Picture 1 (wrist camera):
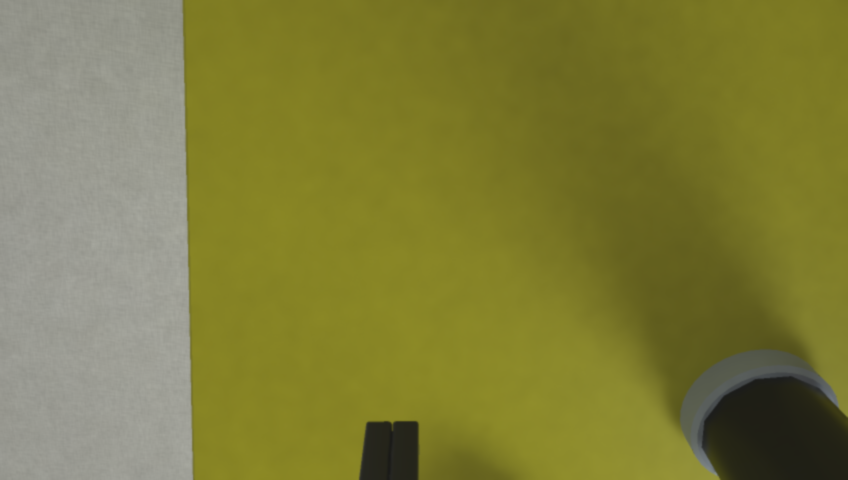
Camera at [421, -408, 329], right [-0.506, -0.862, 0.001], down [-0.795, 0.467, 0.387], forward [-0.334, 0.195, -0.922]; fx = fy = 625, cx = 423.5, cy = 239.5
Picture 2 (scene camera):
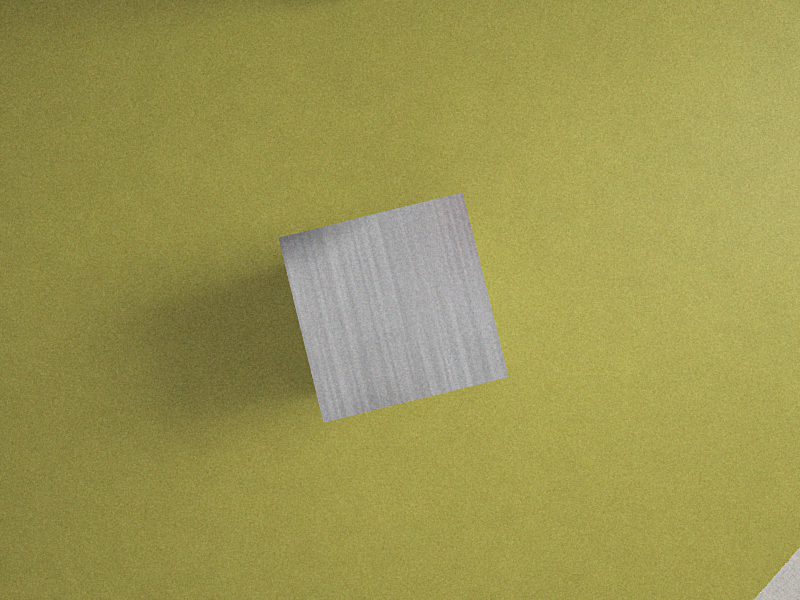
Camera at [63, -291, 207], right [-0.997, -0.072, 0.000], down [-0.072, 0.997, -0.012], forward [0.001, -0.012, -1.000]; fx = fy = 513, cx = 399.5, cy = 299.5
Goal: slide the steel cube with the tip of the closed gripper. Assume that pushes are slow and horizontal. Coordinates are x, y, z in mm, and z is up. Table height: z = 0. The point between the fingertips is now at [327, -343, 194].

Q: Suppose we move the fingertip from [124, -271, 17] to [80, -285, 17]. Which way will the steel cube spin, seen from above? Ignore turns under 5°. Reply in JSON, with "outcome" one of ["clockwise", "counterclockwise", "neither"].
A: {"outcome": "neither"}
